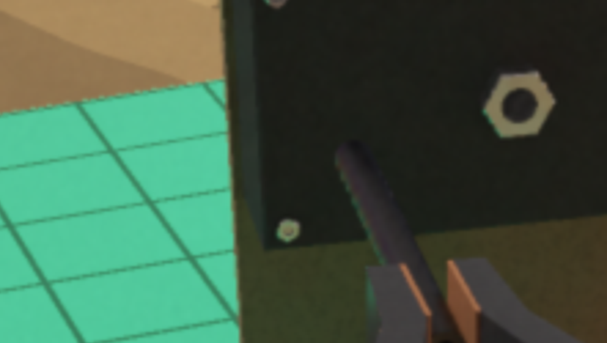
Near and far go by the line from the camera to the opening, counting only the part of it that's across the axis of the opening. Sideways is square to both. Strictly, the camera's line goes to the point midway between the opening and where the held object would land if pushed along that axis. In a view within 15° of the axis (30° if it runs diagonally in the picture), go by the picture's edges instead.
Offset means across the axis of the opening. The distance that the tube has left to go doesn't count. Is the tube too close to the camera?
Yes.
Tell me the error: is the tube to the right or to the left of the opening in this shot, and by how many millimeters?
To the left, 36.8 millimeters
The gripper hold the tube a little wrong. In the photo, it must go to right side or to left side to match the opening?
Right side
